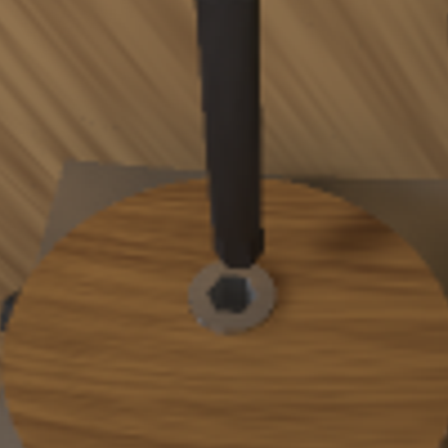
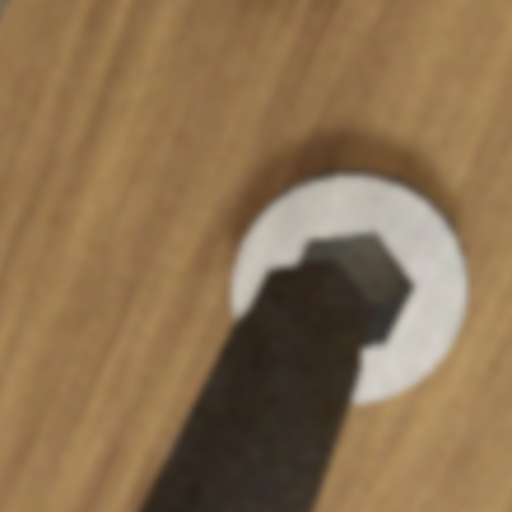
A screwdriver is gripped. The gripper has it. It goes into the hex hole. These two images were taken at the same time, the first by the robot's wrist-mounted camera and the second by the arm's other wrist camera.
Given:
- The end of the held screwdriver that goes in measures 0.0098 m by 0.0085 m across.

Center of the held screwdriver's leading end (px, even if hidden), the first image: (238, 252)
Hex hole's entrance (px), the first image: (231, 294)
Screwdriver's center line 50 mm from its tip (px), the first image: (230, 83)
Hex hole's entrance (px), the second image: (347, 292)
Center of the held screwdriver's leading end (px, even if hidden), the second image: (310, 317)
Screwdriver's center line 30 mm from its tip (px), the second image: (247, 465)
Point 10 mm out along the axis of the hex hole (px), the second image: (331, 335)
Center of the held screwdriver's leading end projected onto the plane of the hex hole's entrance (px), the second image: (333, 261)
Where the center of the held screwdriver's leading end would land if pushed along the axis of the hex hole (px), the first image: (241, 286)
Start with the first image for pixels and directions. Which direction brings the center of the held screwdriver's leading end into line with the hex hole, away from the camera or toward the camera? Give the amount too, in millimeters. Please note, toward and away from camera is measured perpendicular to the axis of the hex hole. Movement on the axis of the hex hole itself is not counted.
Toward, 1.7 mm
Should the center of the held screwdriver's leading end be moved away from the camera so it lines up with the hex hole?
No
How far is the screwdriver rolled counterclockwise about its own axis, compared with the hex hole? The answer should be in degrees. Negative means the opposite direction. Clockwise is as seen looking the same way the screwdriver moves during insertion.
3
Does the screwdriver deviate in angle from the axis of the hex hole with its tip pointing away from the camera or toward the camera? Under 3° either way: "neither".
neither
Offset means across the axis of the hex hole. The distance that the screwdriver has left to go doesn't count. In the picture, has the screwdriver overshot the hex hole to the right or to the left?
It has overshot to the right.
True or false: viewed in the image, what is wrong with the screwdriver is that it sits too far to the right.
True
